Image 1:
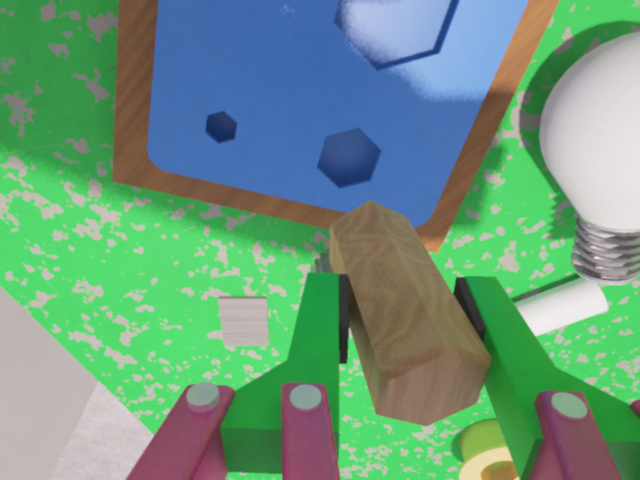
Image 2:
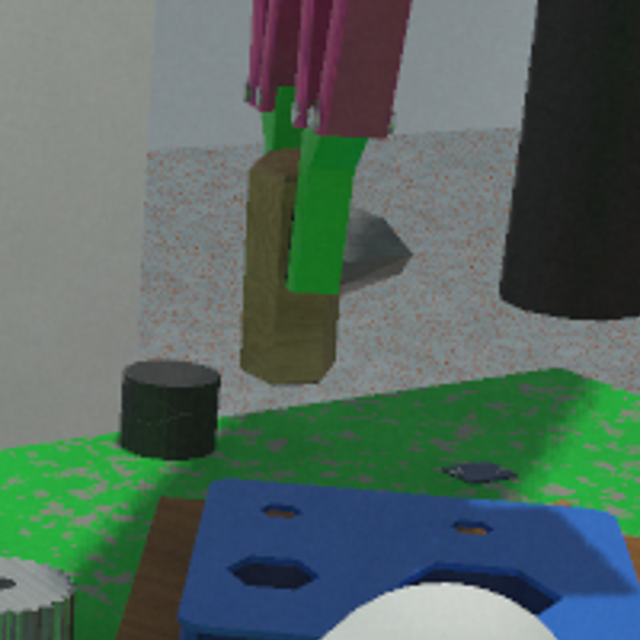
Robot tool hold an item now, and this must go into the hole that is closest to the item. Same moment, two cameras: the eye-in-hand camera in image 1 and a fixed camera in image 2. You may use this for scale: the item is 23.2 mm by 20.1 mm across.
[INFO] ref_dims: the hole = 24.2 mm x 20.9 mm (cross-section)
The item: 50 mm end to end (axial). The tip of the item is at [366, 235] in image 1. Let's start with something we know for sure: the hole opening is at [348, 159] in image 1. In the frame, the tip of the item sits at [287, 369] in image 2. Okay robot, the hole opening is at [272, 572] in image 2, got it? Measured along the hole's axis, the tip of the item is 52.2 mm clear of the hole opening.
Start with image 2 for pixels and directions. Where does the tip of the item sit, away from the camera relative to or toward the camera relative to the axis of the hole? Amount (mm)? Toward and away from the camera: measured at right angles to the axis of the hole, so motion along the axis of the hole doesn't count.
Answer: Toward, 0.6 mm

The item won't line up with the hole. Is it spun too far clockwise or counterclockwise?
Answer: It's spun 15° too far counterclockwise.

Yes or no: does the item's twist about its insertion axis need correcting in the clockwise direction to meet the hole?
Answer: Yes

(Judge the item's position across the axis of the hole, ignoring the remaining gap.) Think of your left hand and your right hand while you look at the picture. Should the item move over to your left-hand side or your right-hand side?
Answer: It should move over to the right-hand side.

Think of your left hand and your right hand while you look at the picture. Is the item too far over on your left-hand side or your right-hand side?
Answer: It's too far over on the left-hand side.

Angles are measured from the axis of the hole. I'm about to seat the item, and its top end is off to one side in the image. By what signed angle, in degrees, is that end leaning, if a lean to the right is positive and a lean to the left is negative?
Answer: -2°

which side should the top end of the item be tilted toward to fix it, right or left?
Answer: right

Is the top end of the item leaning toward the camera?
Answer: Yes
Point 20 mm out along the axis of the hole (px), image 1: [354, 181]
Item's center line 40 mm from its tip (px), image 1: [416, 350]
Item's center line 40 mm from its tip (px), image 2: [297, 205]
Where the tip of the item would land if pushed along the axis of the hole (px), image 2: [268, 572]
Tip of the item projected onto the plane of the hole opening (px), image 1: [349, 162]
